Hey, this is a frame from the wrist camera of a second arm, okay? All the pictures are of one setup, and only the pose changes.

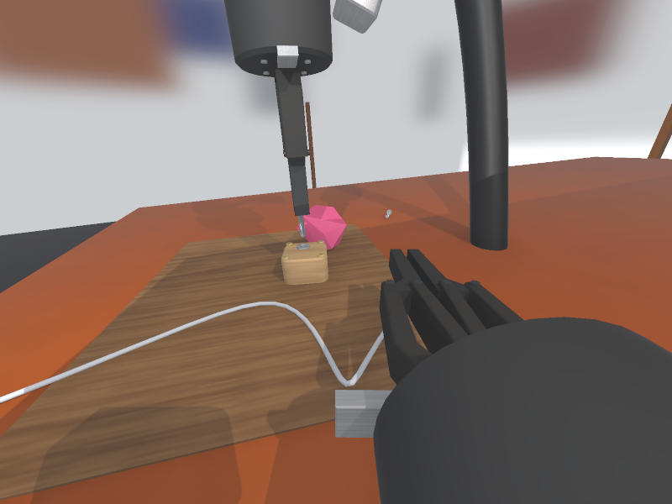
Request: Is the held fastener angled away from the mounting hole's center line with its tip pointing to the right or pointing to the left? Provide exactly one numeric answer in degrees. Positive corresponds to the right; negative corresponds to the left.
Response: 0

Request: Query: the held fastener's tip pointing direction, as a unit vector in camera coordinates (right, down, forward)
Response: [0.05, 0.91, 0.41]

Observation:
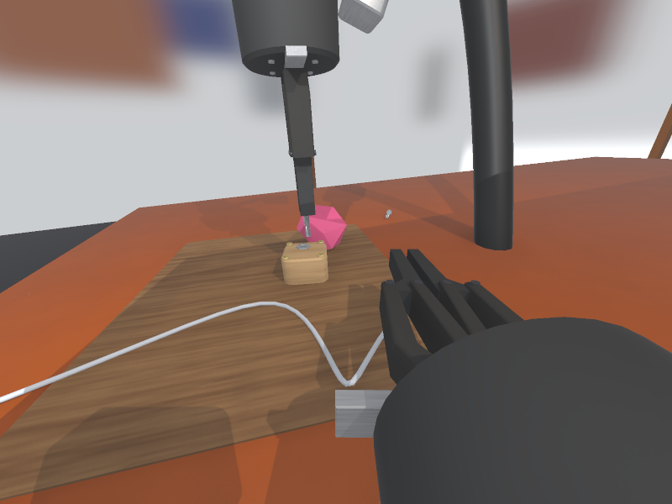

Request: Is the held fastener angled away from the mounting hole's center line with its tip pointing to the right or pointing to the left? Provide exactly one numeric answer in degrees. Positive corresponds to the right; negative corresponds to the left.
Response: 0

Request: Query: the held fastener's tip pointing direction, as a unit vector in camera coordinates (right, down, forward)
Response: [0.05, 0.91, 0.41]

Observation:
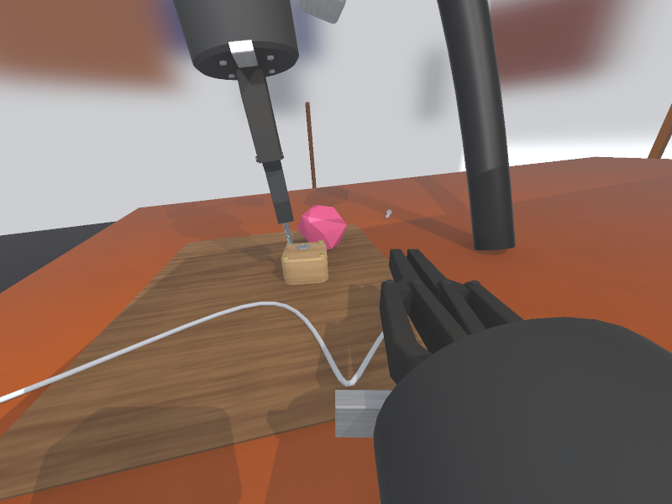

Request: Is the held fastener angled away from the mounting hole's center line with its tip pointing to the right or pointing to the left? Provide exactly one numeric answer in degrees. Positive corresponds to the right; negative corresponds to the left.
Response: 5

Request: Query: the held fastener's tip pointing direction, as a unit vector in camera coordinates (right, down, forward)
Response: [0.14, 0.90, 0.41]

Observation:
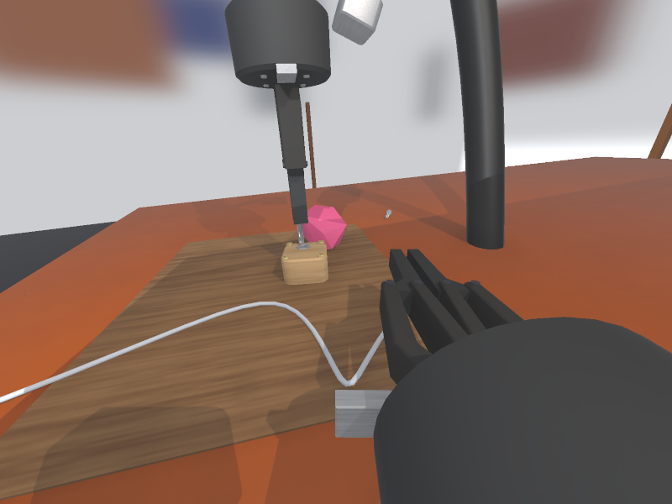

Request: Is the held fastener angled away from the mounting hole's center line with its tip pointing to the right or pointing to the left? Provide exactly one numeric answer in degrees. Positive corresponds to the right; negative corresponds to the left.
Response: 0

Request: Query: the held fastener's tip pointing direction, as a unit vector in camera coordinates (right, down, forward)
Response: [0.03, 0.88, 0.46]

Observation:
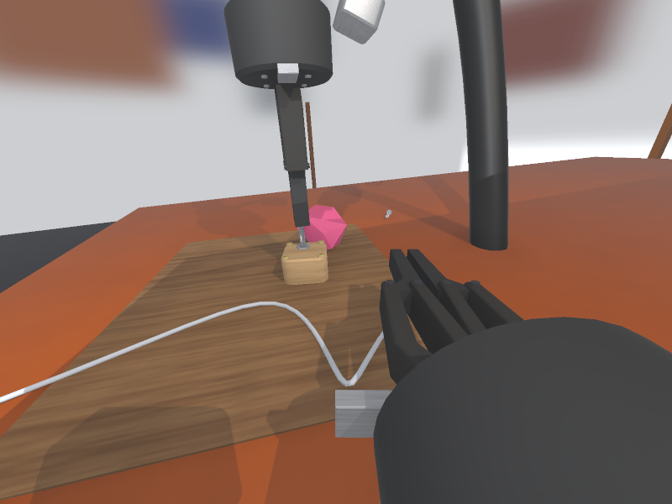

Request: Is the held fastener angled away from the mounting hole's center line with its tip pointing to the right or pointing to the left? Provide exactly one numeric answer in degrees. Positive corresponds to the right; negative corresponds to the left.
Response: 0

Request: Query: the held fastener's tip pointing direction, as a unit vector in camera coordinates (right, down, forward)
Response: [0.05, 0.91, 0.41]

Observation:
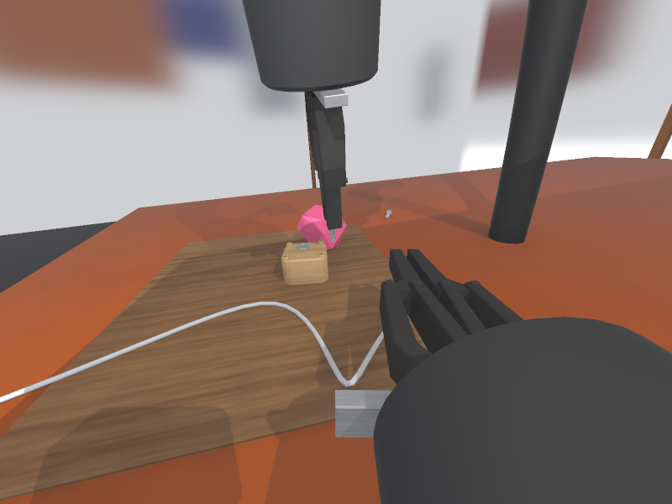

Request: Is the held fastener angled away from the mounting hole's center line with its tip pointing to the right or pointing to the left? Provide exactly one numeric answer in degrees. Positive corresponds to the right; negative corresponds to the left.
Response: 3

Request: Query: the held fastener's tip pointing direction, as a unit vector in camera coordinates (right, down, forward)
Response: [0.06, 0.71, 0.70]
